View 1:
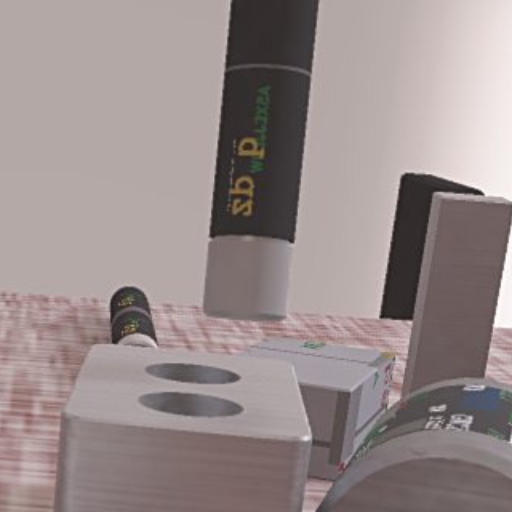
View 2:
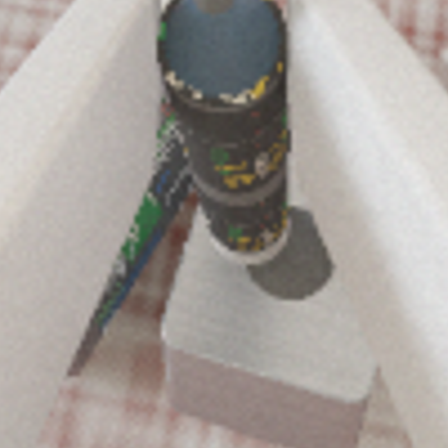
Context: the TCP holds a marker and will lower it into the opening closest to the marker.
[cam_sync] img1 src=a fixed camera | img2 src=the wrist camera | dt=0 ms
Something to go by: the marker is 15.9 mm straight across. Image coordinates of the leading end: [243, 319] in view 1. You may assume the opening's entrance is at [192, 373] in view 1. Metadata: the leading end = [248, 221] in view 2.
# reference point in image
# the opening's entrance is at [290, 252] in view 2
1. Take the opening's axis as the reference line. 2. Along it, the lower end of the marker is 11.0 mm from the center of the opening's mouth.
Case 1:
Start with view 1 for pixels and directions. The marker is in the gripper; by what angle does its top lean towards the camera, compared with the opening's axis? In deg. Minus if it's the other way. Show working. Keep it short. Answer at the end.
If it were straight, the marker would be seen about 81° from end-on
It's seen about 92° from end-on
Its top leans 92 - 81 = 11° farther from the camera, so its leading end points closer to the camera
Final answer: -11
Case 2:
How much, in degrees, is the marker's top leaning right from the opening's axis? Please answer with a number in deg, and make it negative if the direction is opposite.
-1
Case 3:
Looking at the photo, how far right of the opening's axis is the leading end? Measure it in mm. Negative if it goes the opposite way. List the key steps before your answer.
Leading end at [243, 319], opening at [192, 373]
Gap along the axis ≈ 11.0 mm
Pushed straight in, it lands at [236, 377]
Its miss has a component of 44.6 px right
Scale that way ≈ 5.28 px/mm
Offset = 44.6 / 5.28 = 8.4 mm
Final answer: 8.4
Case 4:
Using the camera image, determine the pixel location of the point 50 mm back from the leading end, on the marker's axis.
[270, 42]
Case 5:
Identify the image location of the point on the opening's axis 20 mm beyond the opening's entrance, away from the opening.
[204, 267]
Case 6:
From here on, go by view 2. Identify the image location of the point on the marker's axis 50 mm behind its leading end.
[240, 167]
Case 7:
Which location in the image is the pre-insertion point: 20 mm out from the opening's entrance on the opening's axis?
[293, 214]
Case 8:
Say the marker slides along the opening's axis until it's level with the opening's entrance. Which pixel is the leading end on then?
[248, 242]
